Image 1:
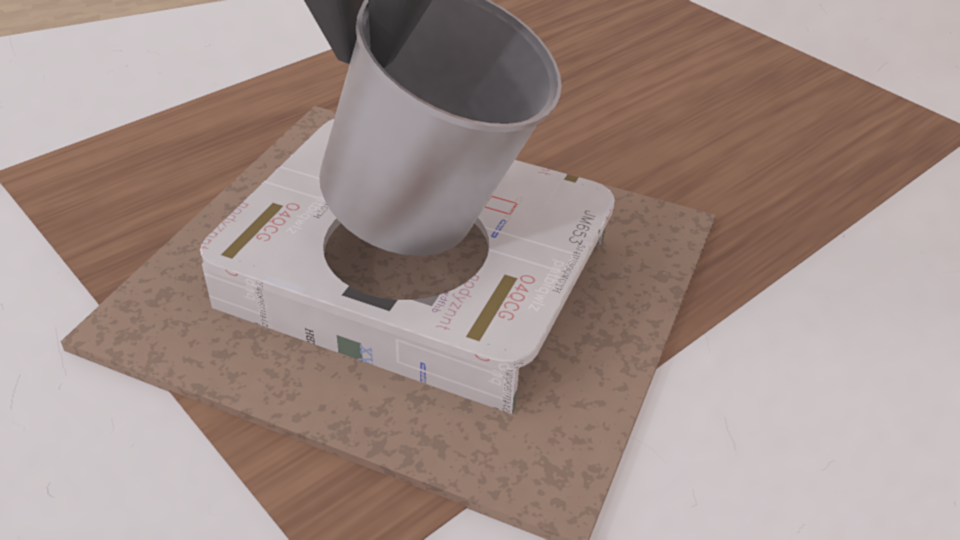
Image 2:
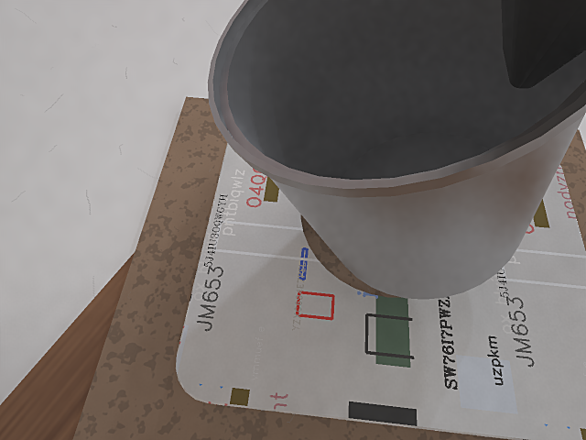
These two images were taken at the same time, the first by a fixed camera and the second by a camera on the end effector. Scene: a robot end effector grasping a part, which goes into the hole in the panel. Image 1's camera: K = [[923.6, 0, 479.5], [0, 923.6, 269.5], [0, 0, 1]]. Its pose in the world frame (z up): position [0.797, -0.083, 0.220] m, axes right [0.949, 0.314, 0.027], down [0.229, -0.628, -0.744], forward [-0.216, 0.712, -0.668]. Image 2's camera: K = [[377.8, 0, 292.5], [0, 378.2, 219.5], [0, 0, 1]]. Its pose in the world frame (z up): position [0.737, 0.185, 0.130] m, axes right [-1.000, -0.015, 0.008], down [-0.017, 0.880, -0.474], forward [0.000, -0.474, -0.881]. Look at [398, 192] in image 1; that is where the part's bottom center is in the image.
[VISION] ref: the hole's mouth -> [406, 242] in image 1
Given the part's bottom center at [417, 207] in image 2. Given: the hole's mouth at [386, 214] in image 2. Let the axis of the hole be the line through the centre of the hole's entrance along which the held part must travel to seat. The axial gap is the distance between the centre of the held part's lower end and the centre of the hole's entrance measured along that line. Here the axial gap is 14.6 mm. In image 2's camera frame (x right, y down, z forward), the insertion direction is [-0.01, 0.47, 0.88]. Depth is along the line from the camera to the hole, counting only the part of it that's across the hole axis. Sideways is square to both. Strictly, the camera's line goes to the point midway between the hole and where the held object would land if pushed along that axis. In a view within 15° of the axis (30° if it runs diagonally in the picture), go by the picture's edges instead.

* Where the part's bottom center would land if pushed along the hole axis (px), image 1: [399, 228]
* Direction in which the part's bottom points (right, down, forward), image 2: [0.35, 0.45, 0.82]
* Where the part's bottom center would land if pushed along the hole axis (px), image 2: [403, 231]
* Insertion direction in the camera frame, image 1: [-0.03, 0.74, 0.67]
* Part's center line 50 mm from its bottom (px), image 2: [393, 60]
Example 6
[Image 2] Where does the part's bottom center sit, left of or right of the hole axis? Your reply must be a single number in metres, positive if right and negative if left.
0.0071
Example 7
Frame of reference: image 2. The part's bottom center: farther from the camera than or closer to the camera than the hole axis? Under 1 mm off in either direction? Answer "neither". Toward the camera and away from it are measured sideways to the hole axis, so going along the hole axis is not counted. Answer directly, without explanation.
Closer
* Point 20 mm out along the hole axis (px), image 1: [405, 193]
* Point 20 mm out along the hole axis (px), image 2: [402, 177]
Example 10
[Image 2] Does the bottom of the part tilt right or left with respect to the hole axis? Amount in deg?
Right, 18°
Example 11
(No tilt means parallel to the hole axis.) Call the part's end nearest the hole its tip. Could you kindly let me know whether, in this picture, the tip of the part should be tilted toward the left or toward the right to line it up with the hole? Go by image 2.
The tip should be tilted toward the left.
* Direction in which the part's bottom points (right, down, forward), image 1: [-0.36, 0.61, 0.70]
